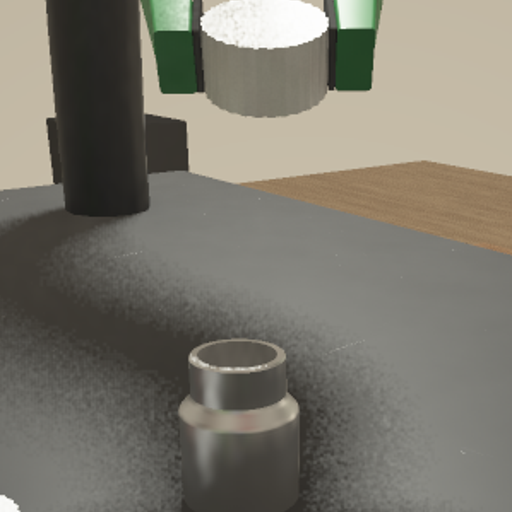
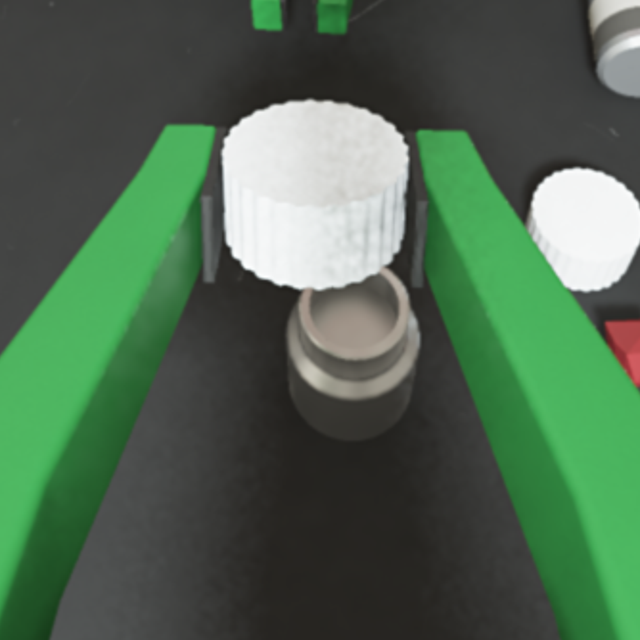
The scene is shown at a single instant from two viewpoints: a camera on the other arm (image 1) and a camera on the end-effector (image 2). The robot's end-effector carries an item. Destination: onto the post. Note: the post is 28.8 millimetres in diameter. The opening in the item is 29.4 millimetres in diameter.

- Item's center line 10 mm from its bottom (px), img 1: [265, 52]
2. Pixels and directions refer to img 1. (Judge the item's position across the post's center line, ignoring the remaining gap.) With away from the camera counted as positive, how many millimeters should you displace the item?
-18.7 mm
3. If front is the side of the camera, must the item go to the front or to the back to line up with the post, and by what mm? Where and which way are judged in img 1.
To the front, 18.7 mm.
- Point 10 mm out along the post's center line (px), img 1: [236, 321]
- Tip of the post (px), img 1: [237, 354]
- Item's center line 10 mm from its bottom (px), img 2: [314, 184]
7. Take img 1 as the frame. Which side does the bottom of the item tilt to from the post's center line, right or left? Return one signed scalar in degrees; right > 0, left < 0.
+1
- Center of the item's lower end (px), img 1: [266, 89]
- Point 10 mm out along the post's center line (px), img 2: [355, 286]
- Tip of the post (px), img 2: [354, 305]
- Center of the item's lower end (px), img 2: [314, 226]
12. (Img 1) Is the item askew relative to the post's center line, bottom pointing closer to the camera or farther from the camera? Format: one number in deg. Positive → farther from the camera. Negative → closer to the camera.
+20
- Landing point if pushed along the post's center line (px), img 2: [315, 375]
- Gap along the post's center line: 69.8 mm
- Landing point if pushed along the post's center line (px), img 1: [269, 333]
